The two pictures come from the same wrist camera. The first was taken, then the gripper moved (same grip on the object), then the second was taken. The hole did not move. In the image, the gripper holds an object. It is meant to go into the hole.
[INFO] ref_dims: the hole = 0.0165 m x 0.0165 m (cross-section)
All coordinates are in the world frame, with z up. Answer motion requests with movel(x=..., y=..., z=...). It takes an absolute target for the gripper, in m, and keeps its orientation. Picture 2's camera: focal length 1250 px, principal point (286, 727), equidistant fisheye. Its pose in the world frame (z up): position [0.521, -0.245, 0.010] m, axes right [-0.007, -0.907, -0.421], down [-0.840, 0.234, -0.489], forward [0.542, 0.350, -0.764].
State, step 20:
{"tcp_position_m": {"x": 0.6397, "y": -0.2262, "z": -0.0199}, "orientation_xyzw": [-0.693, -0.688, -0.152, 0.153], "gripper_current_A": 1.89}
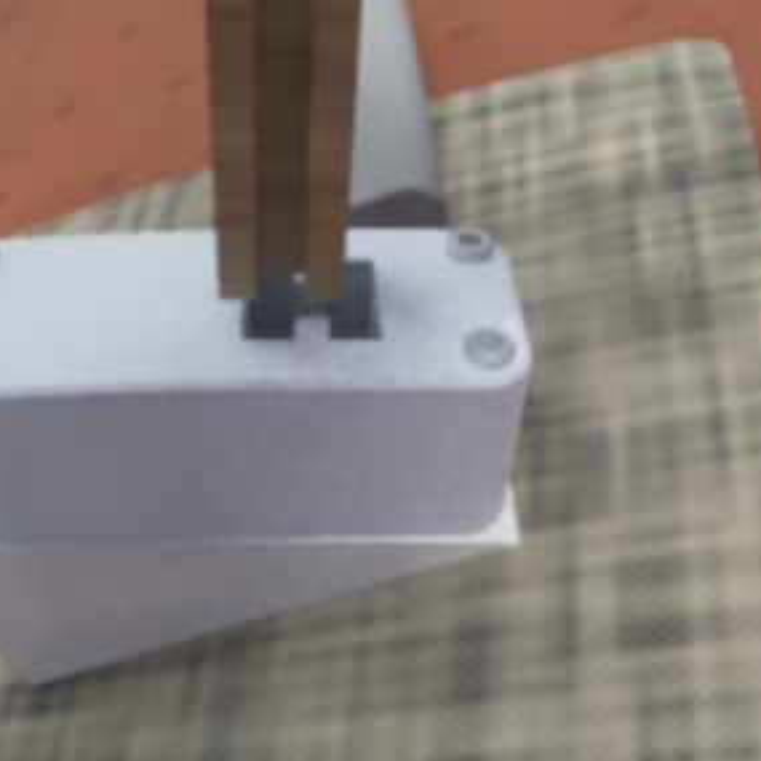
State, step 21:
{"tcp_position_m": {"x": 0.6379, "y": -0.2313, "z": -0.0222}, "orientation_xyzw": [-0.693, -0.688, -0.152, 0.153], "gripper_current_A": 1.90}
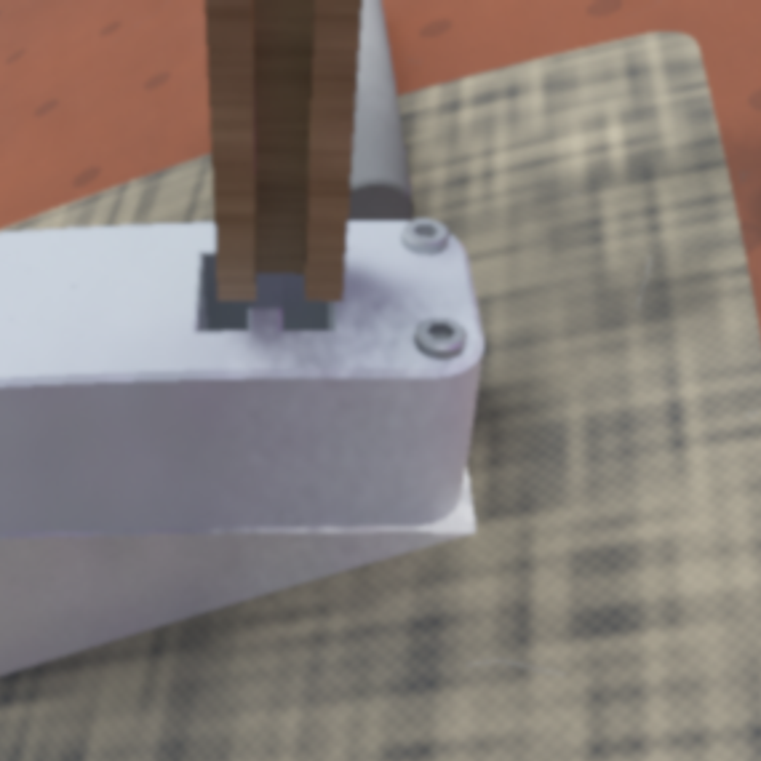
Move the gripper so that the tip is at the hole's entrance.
movel(x=0.6384, y=-0.2277, z=-0.0254)
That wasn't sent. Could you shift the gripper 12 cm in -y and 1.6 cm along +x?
movel(x=0.6539, y=-0.3513, z=-0.0222)
